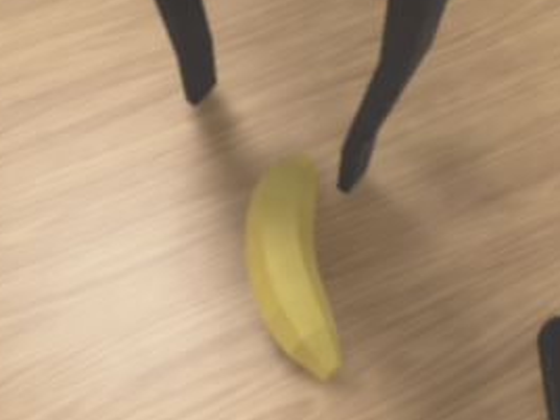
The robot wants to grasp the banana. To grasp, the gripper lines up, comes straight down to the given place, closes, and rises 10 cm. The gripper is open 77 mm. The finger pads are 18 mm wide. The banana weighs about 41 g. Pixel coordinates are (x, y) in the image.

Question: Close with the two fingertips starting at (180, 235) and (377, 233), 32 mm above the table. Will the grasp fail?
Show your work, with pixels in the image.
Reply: Way in: clear.
Between the pads: nothing. They close 8 mm short of it.
Answer: Yes
